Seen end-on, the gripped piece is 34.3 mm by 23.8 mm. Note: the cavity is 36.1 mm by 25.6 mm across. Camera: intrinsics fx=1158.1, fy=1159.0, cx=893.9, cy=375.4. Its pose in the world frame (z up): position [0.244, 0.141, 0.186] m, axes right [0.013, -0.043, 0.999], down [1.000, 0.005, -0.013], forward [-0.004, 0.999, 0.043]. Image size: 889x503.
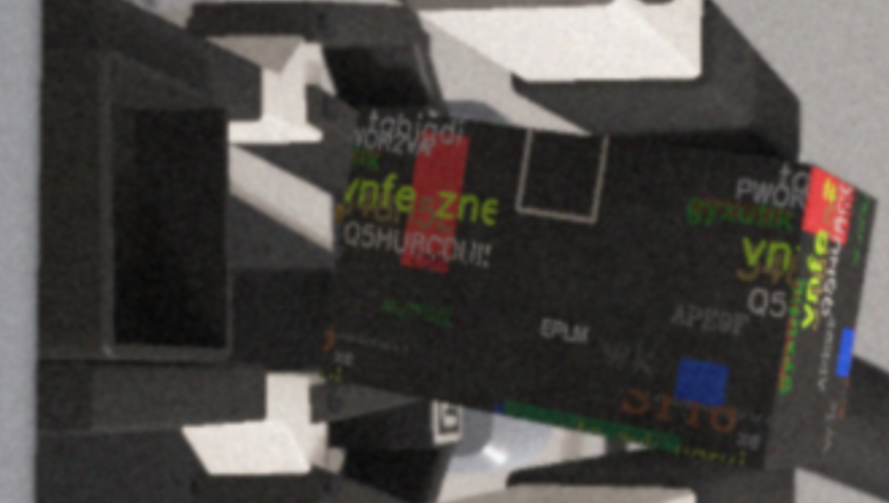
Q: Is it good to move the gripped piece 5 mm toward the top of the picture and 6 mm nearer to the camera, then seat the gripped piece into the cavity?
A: Not yet. That move goes the wrong way. Tilt the gripped piece's rear end 8.4° toward the top of the picture and 18.1° further from the camera, pivoting on its leading end. Move the gripped piece 5 mm toward the top of the picture and 6 mm further from the camera. Then slide it straight in.
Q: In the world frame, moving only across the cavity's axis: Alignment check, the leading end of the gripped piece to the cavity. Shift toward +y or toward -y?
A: +y
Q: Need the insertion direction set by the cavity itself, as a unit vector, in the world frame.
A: [0.00, 0.03, -1.00]
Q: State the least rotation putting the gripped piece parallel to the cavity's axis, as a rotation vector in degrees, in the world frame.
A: [-17, -11, 0]
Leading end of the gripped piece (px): (402, 252)
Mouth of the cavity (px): (173, 216)
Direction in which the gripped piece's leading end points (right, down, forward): [-0.95, -0.17, 0.27]
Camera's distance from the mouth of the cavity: 19.0 cm
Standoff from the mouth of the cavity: 33 mm
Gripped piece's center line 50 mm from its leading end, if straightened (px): (773, 247)
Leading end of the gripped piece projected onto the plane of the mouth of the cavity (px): (151, 255)
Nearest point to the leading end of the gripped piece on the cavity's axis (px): (416, 213)
